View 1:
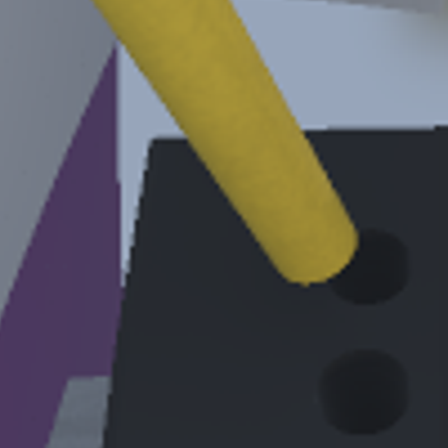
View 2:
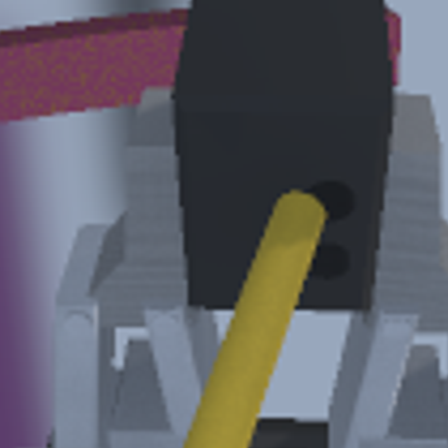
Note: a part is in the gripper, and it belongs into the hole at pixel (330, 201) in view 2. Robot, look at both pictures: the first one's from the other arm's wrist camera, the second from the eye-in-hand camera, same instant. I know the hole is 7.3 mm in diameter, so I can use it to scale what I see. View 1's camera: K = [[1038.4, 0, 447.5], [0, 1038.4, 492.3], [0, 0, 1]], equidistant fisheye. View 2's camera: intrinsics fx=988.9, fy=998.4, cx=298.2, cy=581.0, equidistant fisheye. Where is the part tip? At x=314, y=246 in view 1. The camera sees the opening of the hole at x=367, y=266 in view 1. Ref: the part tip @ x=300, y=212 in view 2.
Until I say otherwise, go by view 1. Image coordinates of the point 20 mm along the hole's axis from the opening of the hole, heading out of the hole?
x=347, y=99

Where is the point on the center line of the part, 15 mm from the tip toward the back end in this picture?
x=242, y=129

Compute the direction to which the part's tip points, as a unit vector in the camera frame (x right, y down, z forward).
[0.22, 0.33, 0.92]

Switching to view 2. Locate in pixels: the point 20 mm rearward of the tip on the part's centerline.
x=262, y=315

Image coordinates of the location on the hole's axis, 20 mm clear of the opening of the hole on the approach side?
x=330, y=304

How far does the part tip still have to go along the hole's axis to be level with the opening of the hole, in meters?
0.0027 m

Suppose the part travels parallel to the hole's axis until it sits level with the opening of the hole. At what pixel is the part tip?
x=300, y=199

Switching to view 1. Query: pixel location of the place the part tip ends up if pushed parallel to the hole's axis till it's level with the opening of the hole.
x=318, y=264

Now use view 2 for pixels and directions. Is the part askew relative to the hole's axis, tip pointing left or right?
right

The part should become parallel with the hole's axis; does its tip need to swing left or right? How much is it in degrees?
12.6° left

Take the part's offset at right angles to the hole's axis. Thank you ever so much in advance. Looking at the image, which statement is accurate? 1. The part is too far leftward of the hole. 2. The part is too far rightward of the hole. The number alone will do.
1

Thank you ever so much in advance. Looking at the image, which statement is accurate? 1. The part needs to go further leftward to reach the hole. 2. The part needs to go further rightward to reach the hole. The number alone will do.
2

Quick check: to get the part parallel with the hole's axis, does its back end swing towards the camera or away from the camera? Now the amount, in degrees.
0.2° towards

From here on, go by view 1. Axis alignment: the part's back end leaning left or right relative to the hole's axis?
left

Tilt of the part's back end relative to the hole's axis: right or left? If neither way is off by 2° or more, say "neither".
left
